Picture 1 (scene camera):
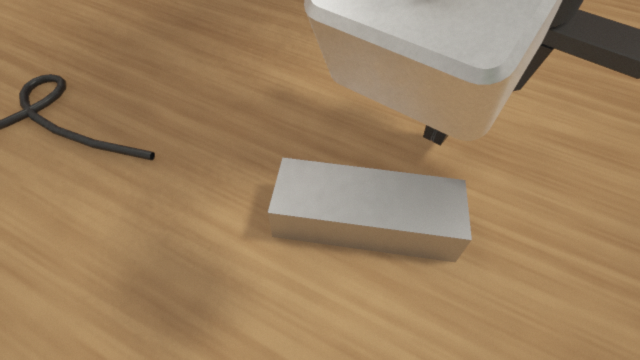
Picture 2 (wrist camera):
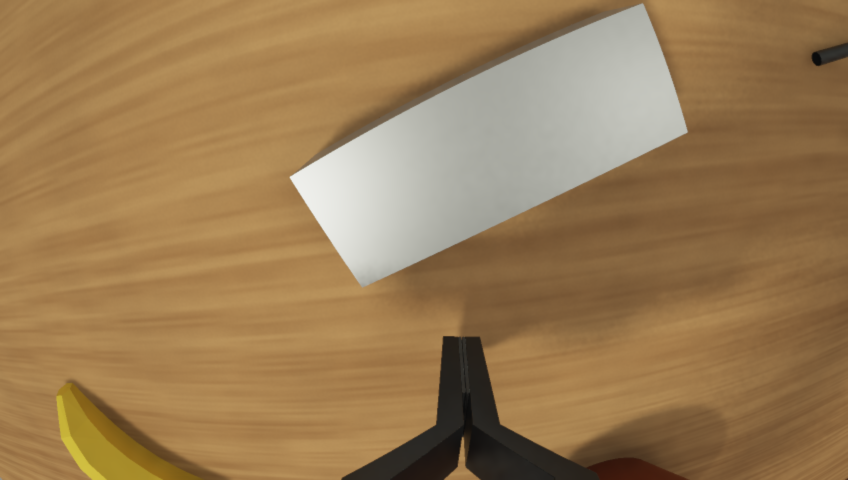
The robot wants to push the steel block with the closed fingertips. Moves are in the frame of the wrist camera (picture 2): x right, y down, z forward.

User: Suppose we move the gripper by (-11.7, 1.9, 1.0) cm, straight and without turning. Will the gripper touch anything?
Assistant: No.
